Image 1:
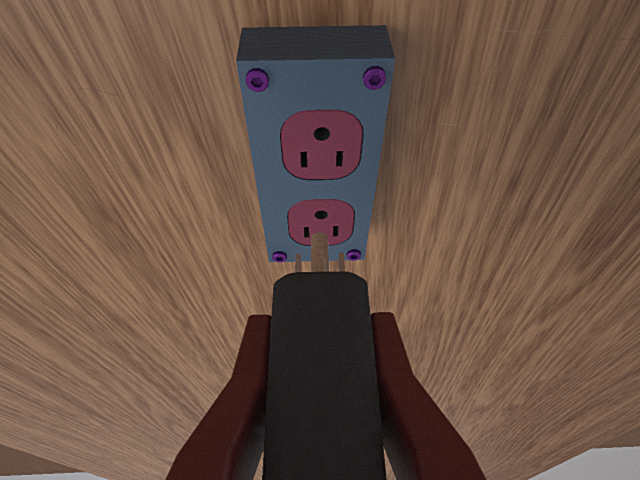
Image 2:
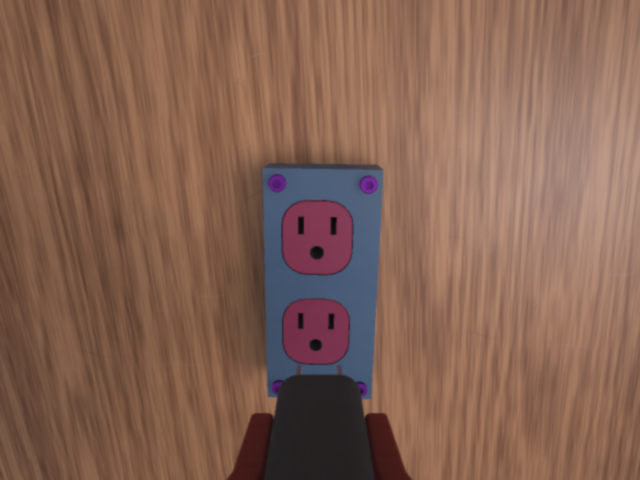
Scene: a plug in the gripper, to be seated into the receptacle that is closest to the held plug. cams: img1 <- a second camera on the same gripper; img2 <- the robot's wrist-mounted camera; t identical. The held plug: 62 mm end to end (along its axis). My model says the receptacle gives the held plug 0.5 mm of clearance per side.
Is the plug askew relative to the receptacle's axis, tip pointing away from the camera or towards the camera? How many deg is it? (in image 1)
1° towards
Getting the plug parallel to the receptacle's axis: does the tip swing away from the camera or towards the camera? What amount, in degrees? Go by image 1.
1° away
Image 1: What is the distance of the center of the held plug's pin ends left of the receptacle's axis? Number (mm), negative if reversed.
+2.2
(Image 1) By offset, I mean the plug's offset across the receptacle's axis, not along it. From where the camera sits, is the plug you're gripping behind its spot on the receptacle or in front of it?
Behind
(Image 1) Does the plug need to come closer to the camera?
Yes.
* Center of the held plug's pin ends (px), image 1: (319, 248)
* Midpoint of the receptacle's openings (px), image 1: (321, 147)
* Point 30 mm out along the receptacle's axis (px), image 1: (325, 212)
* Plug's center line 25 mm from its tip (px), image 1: (321, 328)
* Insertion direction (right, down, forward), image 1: [-0.03, -0.79, 0.61]
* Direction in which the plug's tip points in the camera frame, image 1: [-0.01, -0.81, 0.59]
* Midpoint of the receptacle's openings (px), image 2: (315, 332)
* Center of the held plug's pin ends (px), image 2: (319, 387)
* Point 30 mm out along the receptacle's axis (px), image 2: (313, 372)
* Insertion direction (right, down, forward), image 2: [0.02, -0.27, 0.96]
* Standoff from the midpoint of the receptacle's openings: 41.8 mm
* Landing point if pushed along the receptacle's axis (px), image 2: (320, 327)
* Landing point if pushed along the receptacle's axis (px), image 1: (315, 153)
